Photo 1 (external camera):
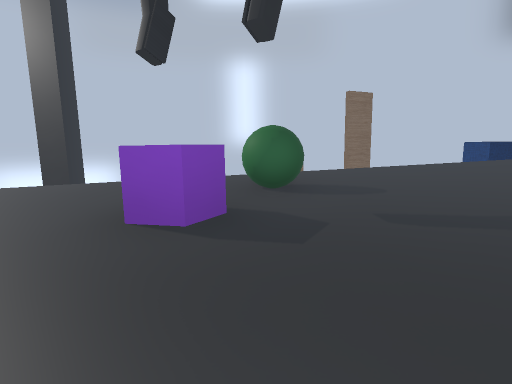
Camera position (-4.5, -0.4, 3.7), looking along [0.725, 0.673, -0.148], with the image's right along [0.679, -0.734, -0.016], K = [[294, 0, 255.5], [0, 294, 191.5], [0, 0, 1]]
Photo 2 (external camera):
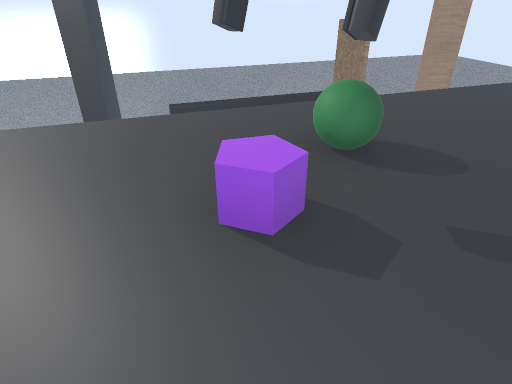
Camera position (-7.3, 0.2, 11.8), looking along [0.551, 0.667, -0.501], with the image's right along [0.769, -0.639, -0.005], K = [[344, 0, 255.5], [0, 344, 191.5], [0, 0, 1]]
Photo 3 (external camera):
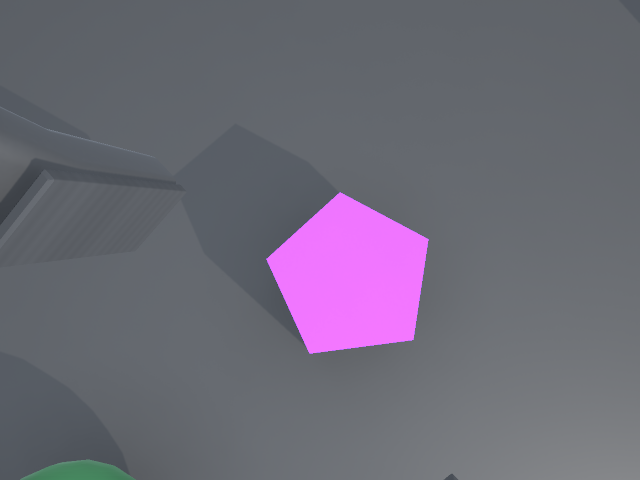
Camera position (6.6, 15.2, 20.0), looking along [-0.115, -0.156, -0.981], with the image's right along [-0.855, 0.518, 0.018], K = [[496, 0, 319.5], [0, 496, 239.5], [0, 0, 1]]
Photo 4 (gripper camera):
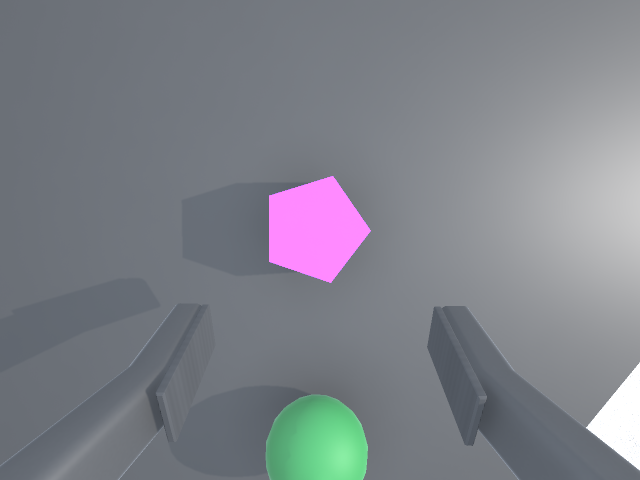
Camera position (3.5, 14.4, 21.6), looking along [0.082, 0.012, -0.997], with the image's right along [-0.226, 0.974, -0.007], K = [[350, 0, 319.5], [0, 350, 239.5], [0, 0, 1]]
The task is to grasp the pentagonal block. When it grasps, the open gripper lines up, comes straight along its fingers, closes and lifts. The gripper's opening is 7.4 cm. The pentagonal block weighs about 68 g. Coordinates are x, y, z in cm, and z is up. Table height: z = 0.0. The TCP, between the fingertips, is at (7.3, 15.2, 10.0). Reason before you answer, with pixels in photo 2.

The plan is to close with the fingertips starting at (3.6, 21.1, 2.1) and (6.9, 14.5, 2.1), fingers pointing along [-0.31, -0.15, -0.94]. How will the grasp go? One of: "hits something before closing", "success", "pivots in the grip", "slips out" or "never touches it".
Open fingertips: (187, 149) and (284, 167)
Their height above the table: 2.1 cm
Way in: a finger hits the pentagonal block at (285, 141).
Answer: hits something before closing
